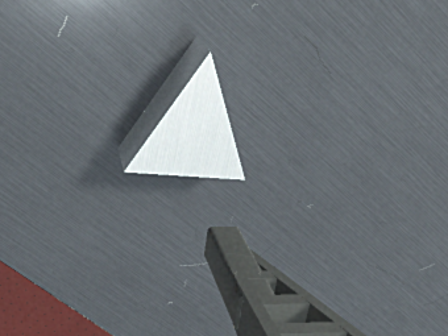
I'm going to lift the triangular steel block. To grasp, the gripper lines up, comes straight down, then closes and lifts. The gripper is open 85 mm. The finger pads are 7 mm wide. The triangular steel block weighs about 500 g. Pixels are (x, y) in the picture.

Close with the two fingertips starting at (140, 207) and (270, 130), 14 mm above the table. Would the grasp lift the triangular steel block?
No
